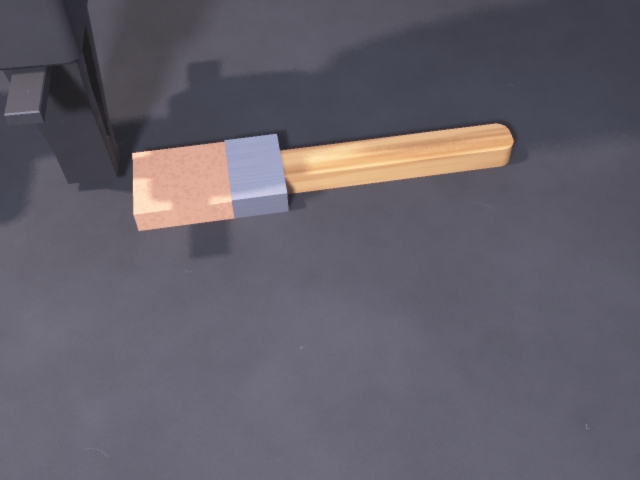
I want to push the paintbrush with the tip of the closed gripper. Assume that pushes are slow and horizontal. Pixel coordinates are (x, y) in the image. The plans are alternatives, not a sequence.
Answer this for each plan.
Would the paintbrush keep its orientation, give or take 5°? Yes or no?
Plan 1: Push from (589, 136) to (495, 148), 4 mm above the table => Yes
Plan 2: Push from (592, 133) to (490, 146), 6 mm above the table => Yes
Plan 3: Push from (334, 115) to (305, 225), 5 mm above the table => No
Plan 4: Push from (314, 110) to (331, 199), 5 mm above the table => No
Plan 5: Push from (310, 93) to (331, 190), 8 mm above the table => No
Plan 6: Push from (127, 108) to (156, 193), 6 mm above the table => No
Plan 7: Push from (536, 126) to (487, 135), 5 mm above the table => Yes
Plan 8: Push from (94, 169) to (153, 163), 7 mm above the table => Yes
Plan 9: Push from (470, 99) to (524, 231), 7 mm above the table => No
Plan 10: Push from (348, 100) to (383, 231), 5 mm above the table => No
